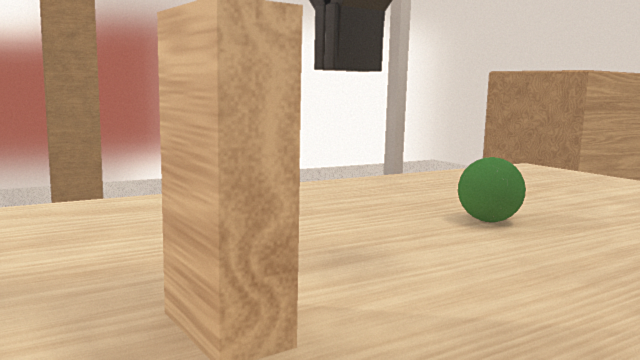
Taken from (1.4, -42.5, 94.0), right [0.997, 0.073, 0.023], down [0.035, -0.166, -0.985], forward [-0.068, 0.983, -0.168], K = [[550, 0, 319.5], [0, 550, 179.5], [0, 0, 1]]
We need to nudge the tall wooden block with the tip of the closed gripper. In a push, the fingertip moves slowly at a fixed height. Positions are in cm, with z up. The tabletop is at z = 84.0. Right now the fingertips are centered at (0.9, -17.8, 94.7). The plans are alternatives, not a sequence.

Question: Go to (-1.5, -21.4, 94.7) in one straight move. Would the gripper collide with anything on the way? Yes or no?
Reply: Yes

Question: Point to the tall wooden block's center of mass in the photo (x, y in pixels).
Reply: (225, 176)

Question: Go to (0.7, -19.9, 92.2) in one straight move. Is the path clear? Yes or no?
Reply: Yes

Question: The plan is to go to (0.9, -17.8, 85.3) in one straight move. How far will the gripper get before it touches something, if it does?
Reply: All the way

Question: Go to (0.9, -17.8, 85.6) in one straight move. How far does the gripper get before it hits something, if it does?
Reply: All the way
